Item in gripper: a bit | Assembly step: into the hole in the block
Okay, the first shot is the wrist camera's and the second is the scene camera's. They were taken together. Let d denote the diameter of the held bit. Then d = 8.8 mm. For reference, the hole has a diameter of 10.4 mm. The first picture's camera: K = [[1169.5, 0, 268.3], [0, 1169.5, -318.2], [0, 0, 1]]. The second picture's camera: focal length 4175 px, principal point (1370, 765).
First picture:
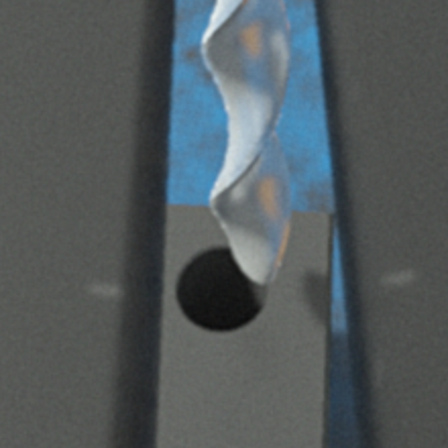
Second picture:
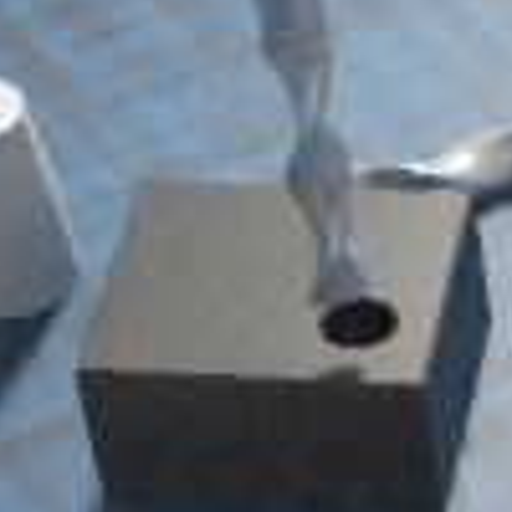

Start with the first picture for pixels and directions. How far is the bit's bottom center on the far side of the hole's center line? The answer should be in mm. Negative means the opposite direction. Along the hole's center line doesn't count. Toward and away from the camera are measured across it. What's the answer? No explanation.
-1
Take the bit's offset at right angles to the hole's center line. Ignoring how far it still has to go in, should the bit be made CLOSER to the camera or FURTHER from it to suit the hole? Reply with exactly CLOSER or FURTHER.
FURTHER
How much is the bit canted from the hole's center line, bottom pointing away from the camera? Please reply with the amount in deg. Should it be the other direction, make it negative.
0
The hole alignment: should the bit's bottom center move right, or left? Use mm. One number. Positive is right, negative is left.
-3
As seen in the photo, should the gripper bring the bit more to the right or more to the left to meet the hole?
It should bring it more to the left.
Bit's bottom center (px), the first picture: (251, 250)
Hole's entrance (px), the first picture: (223, 287)
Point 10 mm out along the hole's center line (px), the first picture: (220, 228)
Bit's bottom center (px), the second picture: (339, 294)
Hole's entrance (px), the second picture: (358, 323)
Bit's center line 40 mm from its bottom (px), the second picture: (297, 55)
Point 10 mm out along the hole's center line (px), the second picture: (349, 266)
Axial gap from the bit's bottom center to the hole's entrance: 8 mm
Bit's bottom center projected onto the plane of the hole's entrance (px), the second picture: (347, 339)
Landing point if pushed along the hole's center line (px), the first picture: (253, 296)
